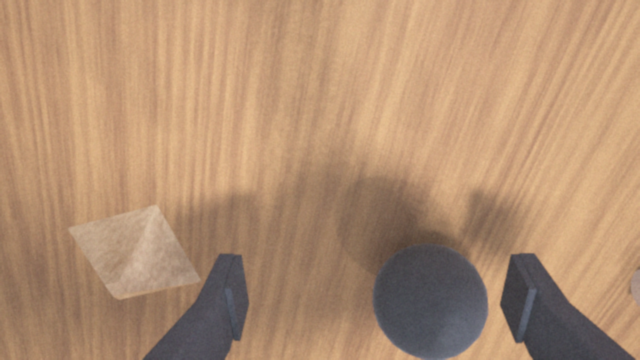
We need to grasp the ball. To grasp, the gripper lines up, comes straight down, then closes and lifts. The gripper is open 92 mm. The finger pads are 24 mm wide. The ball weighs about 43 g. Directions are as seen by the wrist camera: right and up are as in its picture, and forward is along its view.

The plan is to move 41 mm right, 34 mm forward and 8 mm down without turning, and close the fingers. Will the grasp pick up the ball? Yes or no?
Yes

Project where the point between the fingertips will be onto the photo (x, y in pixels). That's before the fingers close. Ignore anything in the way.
[457, 281]
